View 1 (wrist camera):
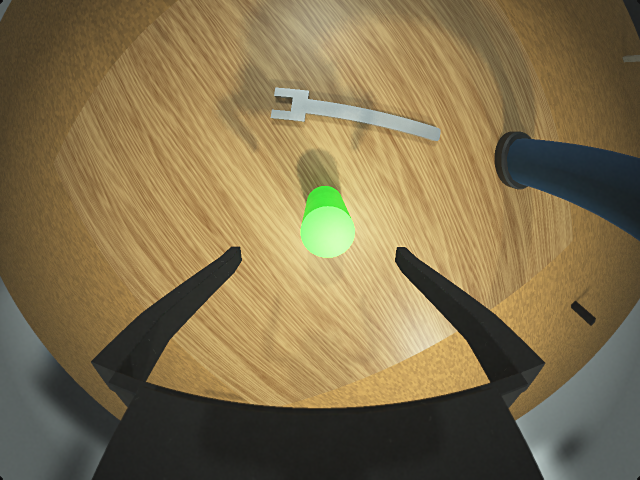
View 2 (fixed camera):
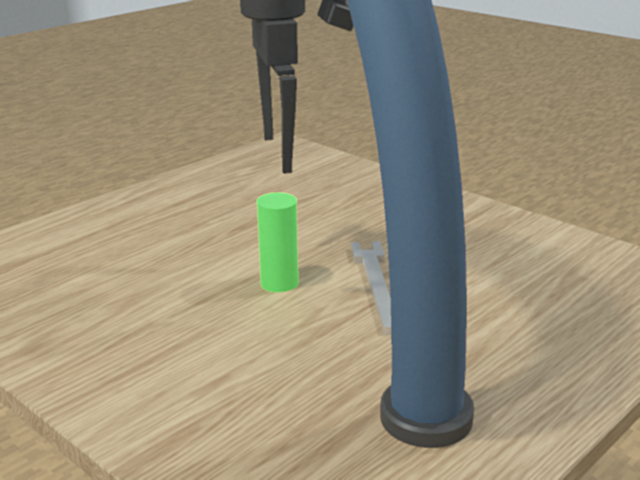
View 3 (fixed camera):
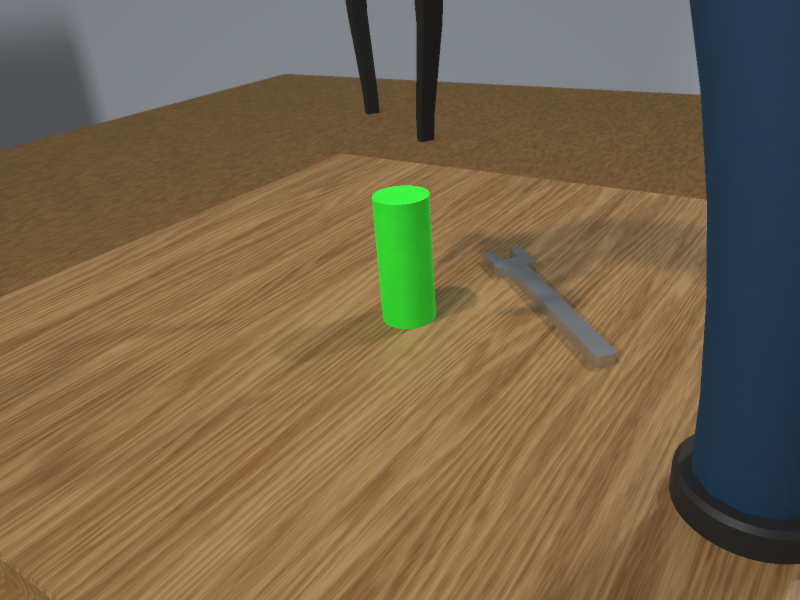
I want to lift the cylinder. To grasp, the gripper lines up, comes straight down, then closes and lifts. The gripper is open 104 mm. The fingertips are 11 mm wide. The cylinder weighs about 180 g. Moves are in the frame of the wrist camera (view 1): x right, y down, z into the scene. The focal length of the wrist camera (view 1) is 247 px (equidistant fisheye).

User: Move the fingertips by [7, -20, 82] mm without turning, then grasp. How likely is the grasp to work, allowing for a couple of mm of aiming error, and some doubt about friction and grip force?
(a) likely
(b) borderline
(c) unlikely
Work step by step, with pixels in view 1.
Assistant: Open fingertips: [273, 229] and [377, 229]
Their height above the table: 83 mm
Way in: clear.
The fingers overlap it by 29 mm from their tips.
Width at the pads: 46 mm
Once gripped, the pads press on it about 5° from head-on.
Weight: about 180 g
Center of mass: [326, 215], 7 mm horizontally from the middle of where it's gripped
The pads can hold that.
Answer: a

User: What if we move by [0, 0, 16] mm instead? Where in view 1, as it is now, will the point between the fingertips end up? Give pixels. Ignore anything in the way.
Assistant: [318, 253]

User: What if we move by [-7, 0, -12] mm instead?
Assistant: [306, 255]

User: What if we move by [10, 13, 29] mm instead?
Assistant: [331, 268]

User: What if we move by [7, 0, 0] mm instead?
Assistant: [329, 254]

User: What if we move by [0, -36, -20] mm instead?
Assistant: [318, 194]

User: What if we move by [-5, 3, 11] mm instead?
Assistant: [310, 257]

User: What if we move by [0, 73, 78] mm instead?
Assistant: [318, 321]

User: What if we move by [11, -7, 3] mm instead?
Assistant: [334, 243]
